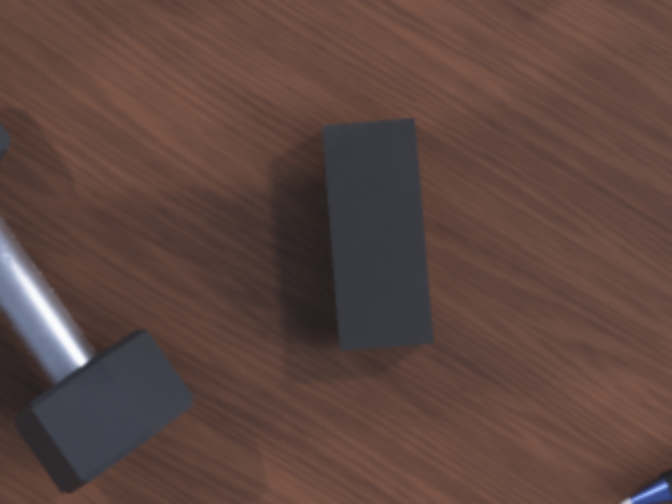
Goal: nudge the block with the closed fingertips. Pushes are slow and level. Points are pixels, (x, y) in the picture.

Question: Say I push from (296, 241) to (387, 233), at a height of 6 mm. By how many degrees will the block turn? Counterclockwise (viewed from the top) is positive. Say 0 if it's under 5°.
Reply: 0

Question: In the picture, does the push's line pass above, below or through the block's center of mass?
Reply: Through it
